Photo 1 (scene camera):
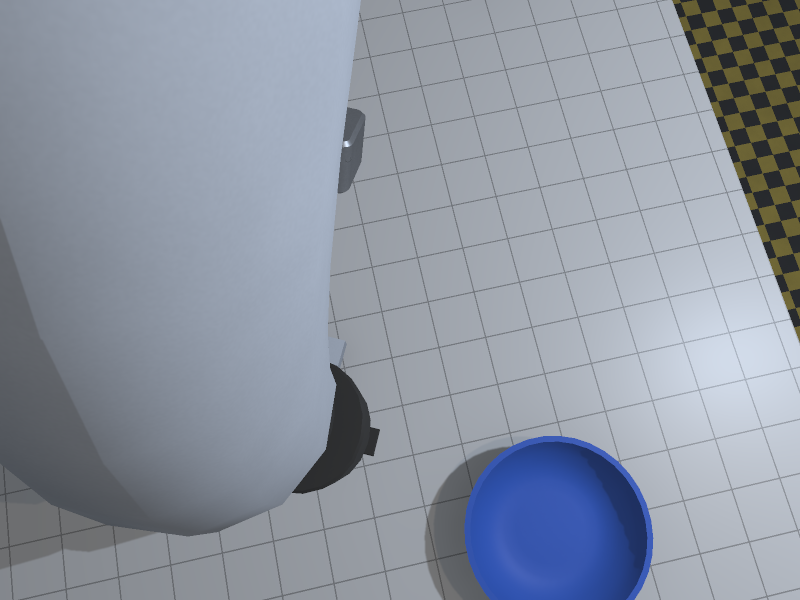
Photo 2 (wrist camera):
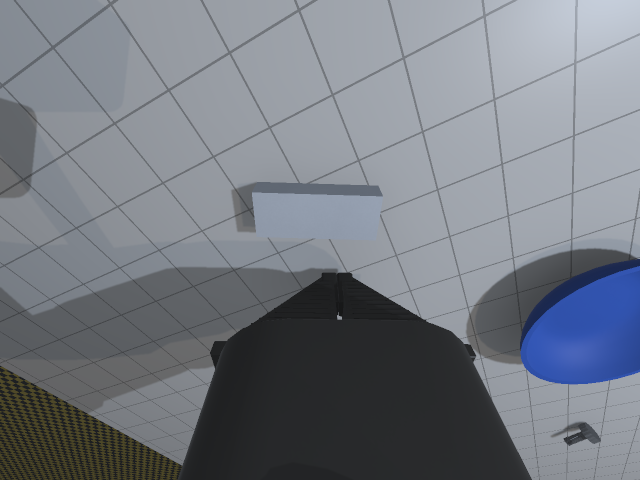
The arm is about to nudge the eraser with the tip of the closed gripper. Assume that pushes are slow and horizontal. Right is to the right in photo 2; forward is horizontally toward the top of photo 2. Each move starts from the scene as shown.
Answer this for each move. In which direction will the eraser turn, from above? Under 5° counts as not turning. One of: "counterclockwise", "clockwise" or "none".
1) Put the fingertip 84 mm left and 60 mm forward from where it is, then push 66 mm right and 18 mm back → none
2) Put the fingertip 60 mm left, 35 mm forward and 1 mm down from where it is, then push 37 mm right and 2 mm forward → none
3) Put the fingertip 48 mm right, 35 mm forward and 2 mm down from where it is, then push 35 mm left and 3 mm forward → none
